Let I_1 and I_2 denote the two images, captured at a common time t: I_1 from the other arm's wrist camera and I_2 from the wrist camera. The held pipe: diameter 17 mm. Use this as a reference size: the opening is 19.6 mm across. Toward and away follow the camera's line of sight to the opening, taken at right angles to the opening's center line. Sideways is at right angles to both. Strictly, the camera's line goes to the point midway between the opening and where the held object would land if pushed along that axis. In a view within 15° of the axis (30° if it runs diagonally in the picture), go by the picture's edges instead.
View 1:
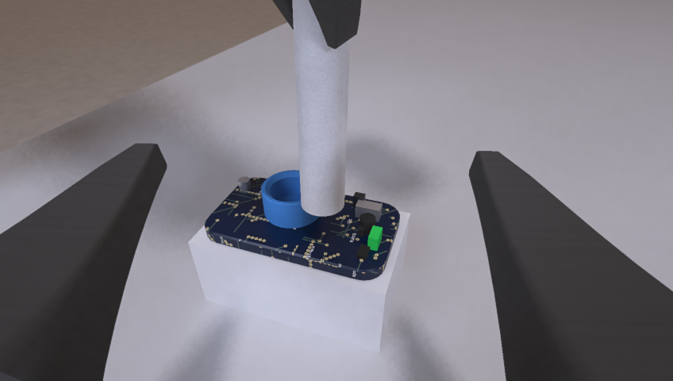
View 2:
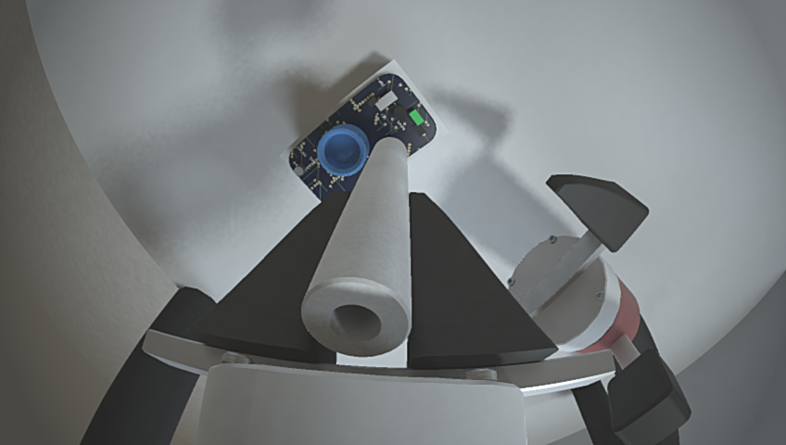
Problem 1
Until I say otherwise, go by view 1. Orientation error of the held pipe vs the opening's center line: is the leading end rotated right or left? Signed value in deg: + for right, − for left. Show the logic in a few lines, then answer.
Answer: Leading end at (322,202)
50 mm back along its center line: (322,77)
If it were straight, that would be at (319,78)
The difference has a component of 3.2 px right
At about 3.14 px/mm, that's 3.2 / 3.14 = 1.0 mm
Its back end leans asin(1.0 / 50) = 1° that way, so its leading end points left
Answer: -1
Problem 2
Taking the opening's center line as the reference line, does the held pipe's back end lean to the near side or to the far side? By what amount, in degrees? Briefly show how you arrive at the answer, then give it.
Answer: If it were straight, the held pipe would be seen about 52° from end-on
It's seen about 53° from end-on
Its back end leans 53 - 52 = 1° to the far side, so its leading end points to the near side
Answer: Far side, 1°
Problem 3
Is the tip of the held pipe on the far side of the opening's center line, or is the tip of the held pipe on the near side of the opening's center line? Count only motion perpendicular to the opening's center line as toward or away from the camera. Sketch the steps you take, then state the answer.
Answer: View 1: leading end at (322,202), opening at (291,186)
View 2: leading end at (389,154), opening at (341,152)
Let g be the gap along the axis, d the offset away from view 1's camera, and s the offset to the right in view 1
s ≈ 12.6 mm
In view 1 it looks -7.6 mm out along the axis: 0.82 g + 0.58 d - 0.03 s = -7.6
In view 2 it looks 19.2 mm across the axis (right is positive): -0.98 d - 0.21 s = 19.2
Solving: g = 7.0 mm, d = -22.3 mm
Answer: Near side
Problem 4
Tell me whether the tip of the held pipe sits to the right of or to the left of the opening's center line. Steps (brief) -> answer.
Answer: Leading end at (322,202), opening at (291,186)
Gap along the axis ≈ 6.9 mm
Pushed straight in, it lands at (323,216)
Its miss has a component of 29.9 px right
Scale that way ≈ 2.37 px/mm
Offset = 29.9 / 2.37 = 12.6 mm
Answer: Right
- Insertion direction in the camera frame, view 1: [0.00, 0.81, 0.59]
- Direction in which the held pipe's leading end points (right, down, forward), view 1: [-0.02, 0.82, 0.57]
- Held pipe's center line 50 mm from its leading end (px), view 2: (382,186)
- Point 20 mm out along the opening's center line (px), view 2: (333,163)
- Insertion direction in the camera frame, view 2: [0.02, -0.46, 0.89]
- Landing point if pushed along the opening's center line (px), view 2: (390,150)
